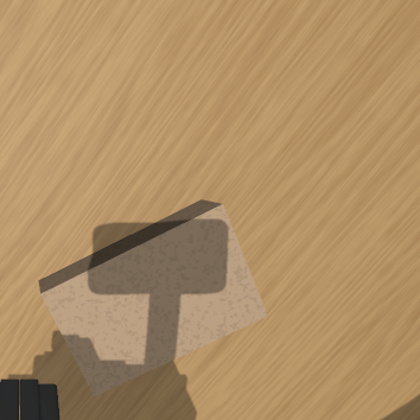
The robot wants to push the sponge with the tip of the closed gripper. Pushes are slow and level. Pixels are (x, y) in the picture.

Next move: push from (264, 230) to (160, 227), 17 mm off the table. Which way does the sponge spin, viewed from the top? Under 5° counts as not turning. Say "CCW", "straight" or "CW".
CCW
